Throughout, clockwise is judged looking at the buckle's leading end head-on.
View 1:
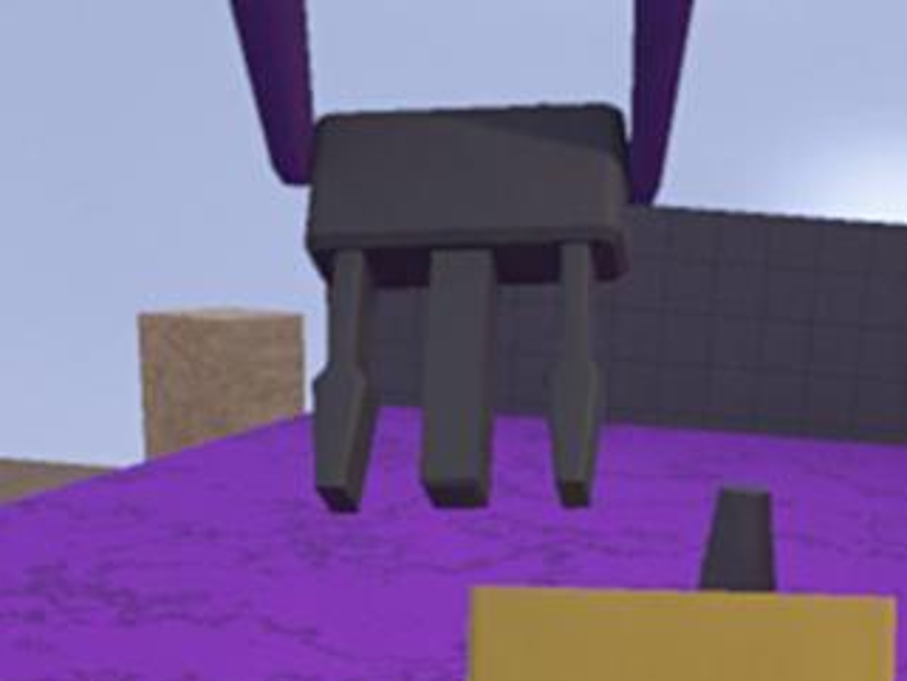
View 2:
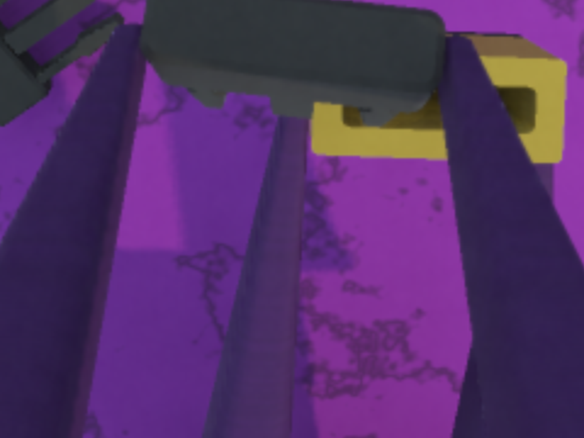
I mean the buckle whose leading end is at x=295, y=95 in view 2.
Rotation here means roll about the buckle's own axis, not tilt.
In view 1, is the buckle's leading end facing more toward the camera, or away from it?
Toward
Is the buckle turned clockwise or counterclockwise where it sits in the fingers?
Counterclockwise
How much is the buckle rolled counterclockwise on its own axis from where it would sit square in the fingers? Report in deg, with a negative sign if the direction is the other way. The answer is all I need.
5
